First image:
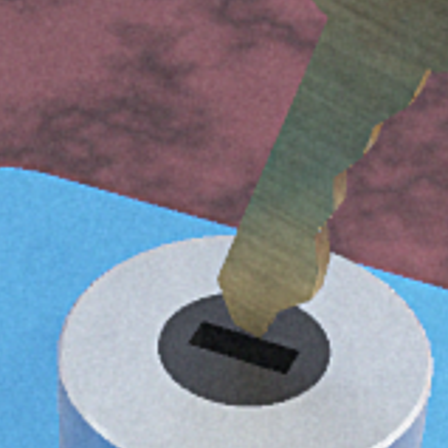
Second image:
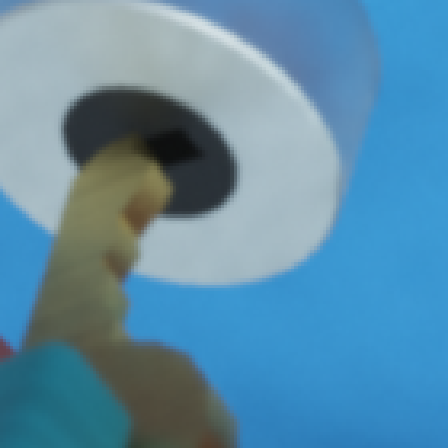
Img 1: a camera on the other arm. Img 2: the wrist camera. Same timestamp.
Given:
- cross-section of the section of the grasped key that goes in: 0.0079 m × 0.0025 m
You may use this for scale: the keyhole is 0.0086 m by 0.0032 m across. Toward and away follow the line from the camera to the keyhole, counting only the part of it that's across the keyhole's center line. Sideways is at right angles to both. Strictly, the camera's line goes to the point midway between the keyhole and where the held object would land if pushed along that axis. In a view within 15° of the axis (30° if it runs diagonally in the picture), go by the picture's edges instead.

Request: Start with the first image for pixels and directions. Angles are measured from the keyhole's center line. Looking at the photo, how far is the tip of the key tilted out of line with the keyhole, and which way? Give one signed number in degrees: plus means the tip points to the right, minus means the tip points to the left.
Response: -16°
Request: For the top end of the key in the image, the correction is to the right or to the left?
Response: left
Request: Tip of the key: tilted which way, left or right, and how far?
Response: 16° to the left
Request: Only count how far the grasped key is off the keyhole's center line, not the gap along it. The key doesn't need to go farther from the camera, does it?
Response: No, it doesn't.
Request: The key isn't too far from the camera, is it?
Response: Yes, it is.
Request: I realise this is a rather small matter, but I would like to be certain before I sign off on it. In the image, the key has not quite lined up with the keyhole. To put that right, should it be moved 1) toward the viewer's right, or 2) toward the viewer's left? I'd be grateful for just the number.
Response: 2
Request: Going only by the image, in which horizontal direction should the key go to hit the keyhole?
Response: Leftward
